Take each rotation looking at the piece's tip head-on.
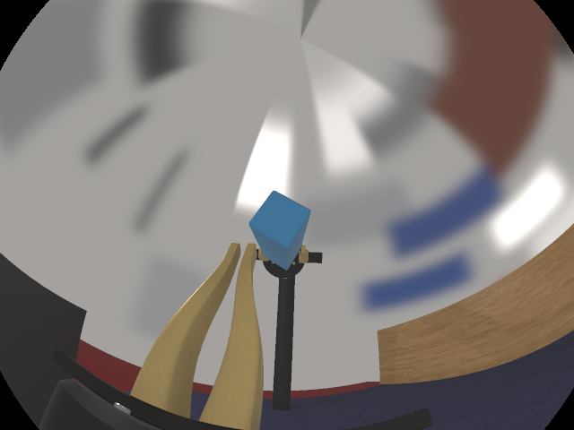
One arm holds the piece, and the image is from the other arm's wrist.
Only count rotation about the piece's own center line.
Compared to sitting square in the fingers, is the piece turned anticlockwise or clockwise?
clockwise
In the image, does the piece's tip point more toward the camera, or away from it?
toward
